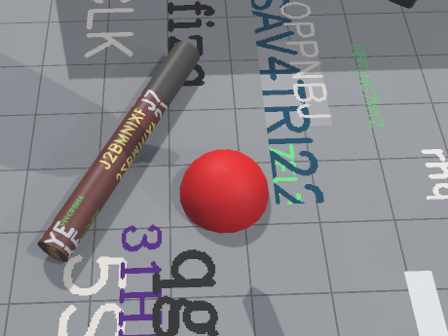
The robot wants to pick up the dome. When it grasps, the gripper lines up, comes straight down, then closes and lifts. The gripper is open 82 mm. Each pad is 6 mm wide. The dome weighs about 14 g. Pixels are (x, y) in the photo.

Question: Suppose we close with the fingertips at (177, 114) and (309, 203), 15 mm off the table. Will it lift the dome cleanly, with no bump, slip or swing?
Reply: No
